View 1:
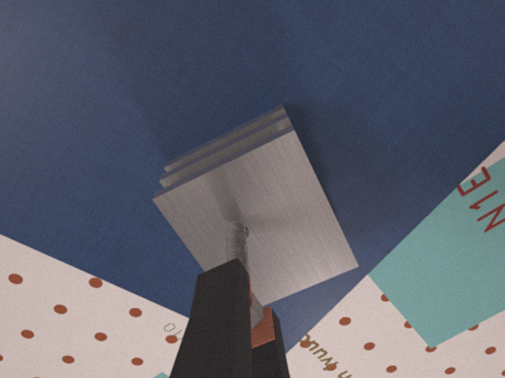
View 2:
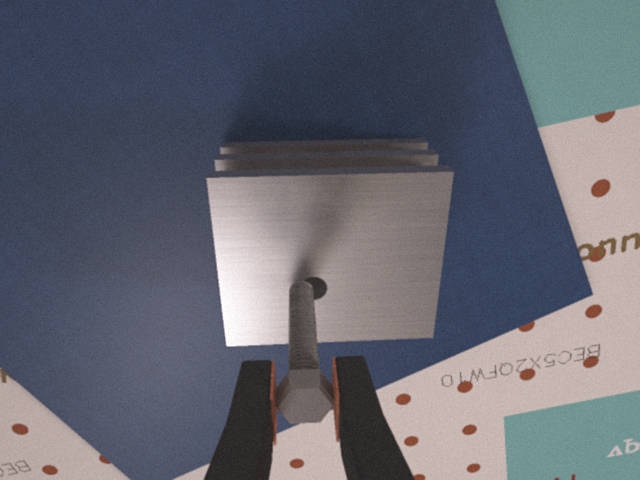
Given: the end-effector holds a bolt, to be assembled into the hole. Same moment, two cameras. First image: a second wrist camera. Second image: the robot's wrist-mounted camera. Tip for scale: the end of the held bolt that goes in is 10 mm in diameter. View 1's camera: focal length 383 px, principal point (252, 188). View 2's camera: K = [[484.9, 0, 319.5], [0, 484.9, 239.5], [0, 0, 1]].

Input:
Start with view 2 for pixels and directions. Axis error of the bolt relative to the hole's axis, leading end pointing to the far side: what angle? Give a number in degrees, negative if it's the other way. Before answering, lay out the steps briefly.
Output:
Leading end at (301, 290)
50 mm back along its center line: (304, 379)
If it were straight, that would be at (304, 379)
The difference has a component of 0.0 px to the near side
At about 2.45 px/mm, that's 0.0 / 2.45 = 0.0 mm
Its tail end leans asin(0.0 / 50) = 0° that way
Answer: 0

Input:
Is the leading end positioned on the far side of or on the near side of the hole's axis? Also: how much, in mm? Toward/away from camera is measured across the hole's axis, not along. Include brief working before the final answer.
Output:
View 2: leading end at (301, 290), hole at (313, 288)
View 1: leading end at (236, 228), hole at (238, 233)
Let g be the gap along the axis, d the offset away from view 2's camera, and s the offset to the right in view 2
s ≈ -5.0 mm
In view 2 it looks 0.4 mm out along the axis: 0.55 g + 0.84 d + 0.02 s = 0.4
In view 1 it looks -1.0 mm across the axis (right is positive): -0.89 d + 0.46 s = -1.0
Solving: g = 3.1 mm, d = -1.5 mm
Answer: Near side, 1.5 mm

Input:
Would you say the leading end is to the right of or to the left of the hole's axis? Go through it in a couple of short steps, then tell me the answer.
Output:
Leading end at (301, 290), hole at (313, 288)
Gap along the axis ≈ 3.3 mm
Pushed straight in, it lands at (301, 286)
Its miss has a component of 12.4 px left
Scale that way ≈ 2.46 px/mm
Offset = 12.4 / 2.46 = 5.0 mm
Answer: Left
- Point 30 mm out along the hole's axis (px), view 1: (239, 270)
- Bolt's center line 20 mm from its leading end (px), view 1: (237, 252)
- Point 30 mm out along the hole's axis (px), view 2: (317, 335)
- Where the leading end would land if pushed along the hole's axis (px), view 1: (236, 224)

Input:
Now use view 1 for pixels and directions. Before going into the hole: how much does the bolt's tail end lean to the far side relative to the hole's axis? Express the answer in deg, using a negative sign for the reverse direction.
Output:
0
